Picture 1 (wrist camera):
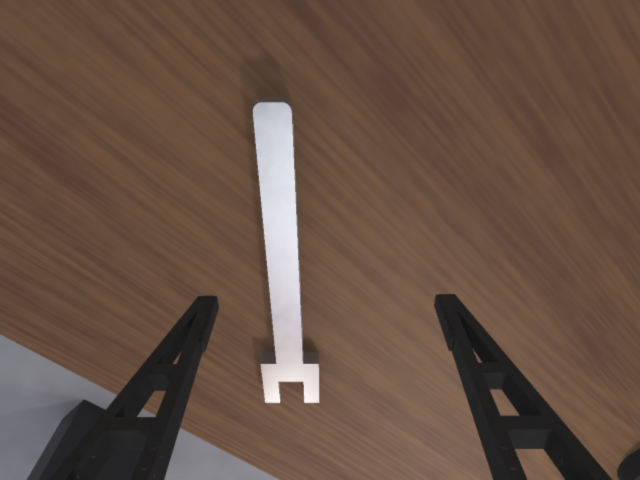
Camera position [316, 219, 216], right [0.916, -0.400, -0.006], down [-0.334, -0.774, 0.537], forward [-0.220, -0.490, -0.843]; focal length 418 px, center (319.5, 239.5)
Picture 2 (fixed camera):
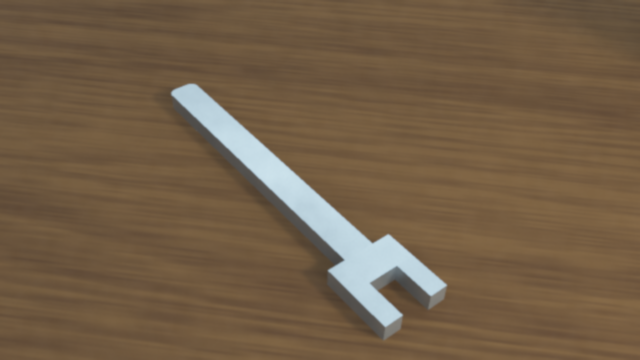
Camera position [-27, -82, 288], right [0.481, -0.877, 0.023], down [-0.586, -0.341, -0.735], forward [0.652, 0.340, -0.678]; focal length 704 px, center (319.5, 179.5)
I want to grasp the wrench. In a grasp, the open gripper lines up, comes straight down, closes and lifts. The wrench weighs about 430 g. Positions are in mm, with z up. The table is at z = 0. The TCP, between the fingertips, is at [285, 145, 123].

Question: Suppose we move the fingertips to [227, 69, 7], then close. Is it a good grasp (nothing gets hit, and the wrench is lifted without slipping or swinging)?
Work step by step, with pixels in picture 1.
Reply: Open fingertips: [239, 292] and [336, 292]
Their height above the table: 7 mm
Way in: clear.
The fingers overlap it by 5 mm from their tips.
Width at the pads: 18 mm
Once gripped, the pads press on it head-on.
Weight: about 430 g
Center of mass: [285, 294], 3 mm horizontally from the middle of where it's gripped
The pads can hold that.
Answer: Yes.

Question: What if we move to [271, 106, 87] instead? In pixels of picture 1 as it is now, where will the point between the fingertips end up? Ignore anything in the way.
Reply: [331, 319]

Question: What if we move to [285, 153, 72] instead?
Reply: [316, 198]
